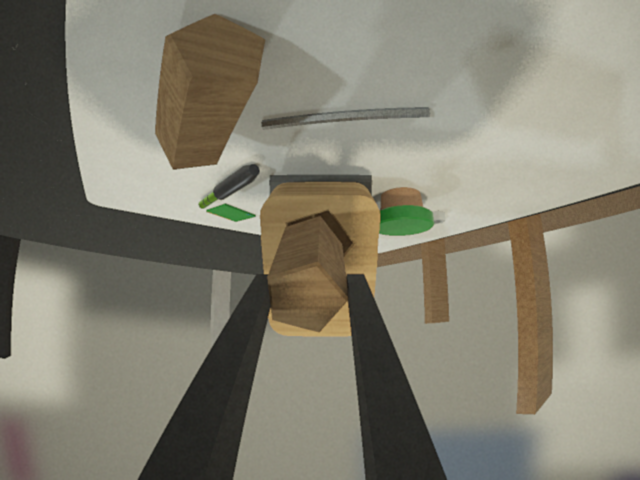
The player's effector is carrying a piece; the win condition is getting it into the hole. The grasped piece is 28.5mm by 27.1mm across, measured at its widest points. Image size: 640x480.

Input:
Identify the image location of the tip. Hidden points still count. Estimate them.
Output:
(311, 243)

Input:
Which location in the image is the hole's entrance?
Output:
(317, 243)

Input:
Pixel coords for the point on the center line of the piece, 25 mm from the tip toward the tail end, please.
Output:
(308, 265)

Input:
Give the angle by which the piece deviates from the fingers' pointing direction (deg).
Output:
0

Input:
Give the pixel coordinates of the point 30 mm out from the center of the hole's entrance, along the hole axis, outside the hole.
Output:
(315, 271)

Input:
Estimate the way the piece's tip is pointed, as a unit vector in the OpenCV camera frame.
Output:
[-0.01, -0.35, 0.94]

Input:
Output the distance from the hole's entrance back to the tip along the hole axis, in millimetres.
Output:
0.3

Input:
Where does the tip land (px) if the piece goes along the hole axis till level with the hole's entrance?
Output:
(311, 243)

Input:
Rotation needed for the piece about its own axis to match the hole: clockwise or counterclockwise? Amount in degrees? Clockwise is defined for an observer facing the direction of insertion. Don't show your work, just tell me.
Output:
0°

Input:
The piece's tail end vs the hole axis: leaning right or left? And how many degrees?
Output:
0°

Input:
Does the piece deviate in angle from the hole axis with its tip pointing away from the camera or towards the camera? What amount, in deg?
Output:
0°

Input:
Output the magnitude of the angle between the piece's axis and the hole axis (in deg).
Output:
0
